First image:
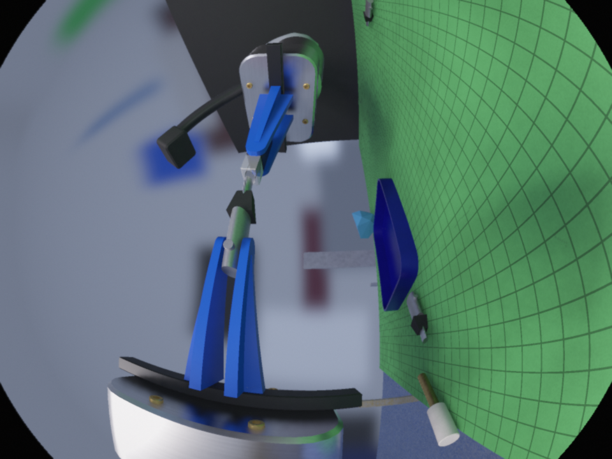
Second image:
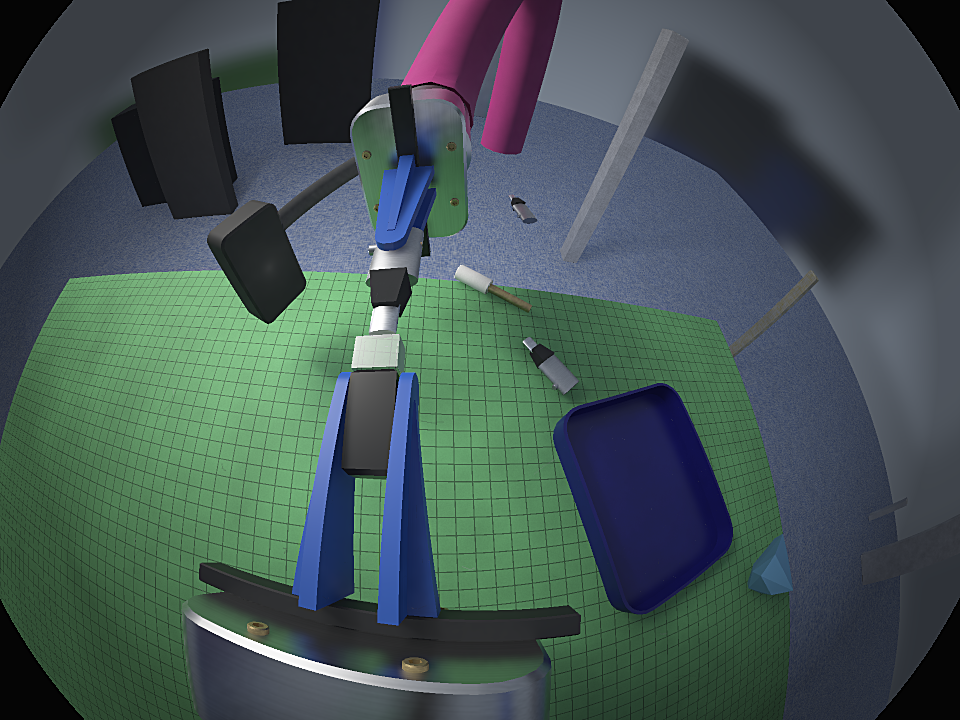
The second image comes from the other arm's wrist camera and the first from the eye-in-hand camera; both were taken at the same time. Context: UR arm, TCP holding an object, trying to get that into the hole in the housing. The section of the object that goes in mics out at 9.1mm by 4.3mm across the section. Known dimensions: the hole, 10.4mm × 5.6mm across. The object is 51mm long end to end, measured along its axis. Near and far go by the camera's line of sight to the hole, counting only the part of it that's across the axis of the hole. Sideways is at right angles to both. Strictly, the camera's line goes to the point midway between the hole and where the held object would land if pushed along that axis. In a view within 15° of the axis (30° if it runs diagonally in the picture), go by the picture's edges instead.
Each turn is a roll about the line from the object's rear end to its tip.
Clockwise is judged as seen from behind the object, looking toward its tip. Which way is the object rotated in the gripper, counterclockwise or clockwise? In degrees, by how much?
0 degrees
